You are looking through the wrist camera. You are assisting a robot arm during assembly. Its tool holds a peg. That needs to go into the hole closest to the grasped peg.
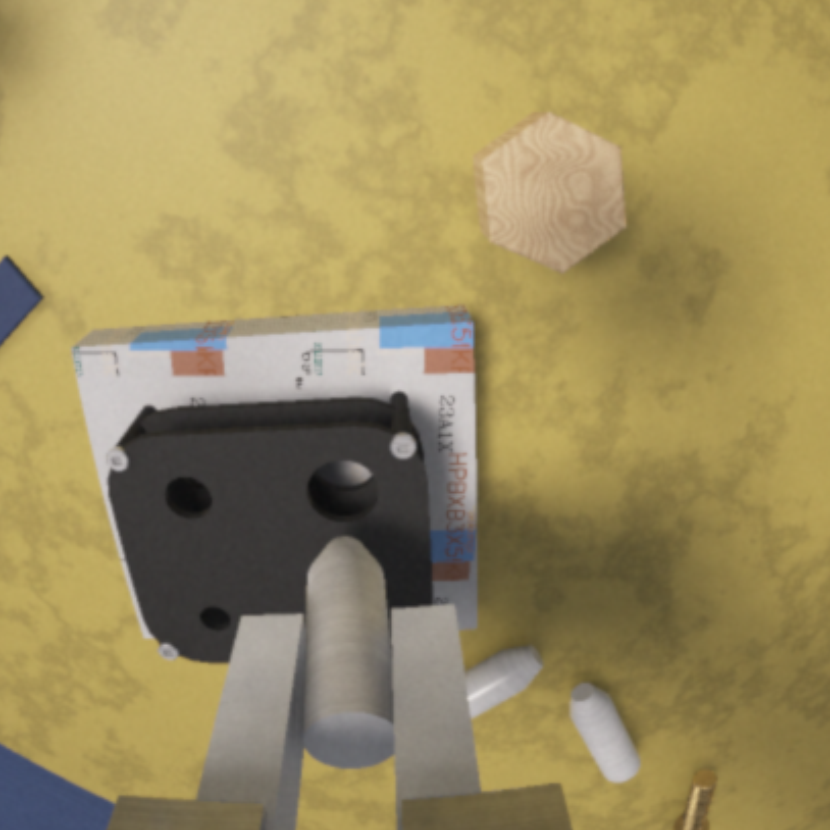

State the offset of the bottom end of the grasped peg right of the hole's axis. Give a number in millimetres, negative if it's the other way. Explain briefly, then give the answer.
Tip at (344, 551), hole at (342, 492)
Gap along the axis ≈ 11.5 mm
Pushed straight in, it lands at (346, 526)
Its miss has a component of 6.0 px right
Scale that way ≈ 4.07 px/mm
Offset = 6.0 / 4.07 = 1.5 mm
Final answer: 1.5

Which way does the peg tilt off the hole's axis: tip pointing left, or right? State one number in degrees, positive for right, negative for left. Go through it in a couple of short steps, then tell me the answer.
Tip at (344, 551)
50 mm back along its center line: (350, 714)
If it were straight, that would be at (336, 705)
The difference has a component of 14.6 px right
At about 5.6 px/mm, that's 14.6 / 5.6 = 2.6 mm
Its back end leans asin(2.6 / 50) = 3° that way, so its tip points left
Final answer: -3

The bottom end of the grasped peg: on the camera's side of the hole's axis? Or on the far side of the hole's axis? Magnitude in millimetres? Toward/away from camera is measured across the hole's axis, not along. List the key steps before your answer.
Tip at (344, 551), hole at (342, 492)
Gap along the axis ≈ 11.5 mm
Pushed straight in, it lands at (346, 526)
Its miss has a component of 33.6 px away from the camera
Scale that way ≈ 3.45 px/mm
Offset = 33.6 / 3.45 = 9.7 mm
Final answer: 9.7 mm to the far side

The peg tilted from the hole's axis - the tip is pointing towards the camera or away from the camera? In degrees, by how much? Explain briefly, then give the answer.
Tip at (344, 551)
50 mm back along its center line: (350, 714)
If it were straight, that would be at (336, 705)
The difference has a component of 9.2 px away from the camera
At about 3.65 px/mm, that's 9.2 / 3.65 = 2.5 mm
Its back end leans asin(2.5 / 50) = 3° that way, so its tip points towards the camera
Final answer: 3° towards
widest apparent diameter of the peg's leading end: 38 px
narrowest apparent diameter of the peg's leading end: 30 px
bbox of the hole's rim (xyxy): [306, 460, 378, 522]
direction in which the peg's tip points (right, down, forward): [-0.09, -0.35, 0.93]
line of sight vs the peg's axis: 37°
